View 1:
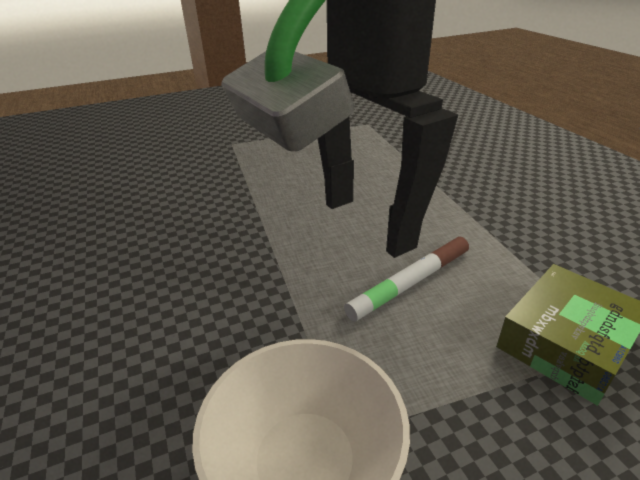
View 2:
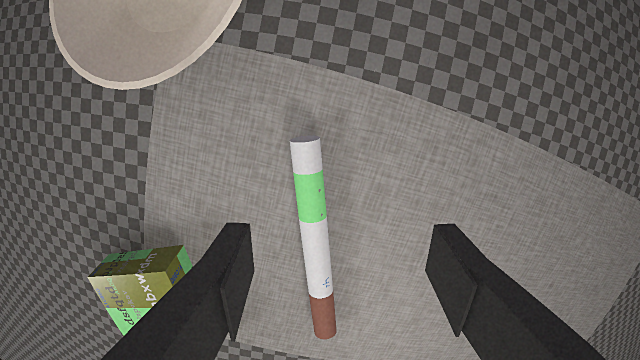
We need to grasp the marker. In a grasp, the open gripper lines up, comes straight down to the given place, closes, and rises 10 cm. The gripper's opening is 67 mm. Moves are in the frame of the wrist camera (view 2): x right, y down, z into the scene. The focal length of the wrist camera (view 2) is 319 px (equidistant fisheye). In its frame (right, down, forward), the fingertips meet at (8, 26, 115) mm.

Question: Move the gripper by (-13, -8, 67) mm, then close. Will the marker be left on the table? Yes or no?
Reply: No

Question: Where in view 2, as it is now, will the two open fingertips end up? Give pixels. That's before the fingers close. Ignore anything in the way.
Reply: (254, 209) and (370, 211)

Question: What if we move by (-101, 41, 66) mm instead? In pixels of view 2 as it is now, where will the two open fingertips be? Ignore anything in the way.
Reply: (131, 278) and (223, 288)

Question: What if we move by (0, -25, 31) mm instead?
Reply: (265, 181) and (408, 183)
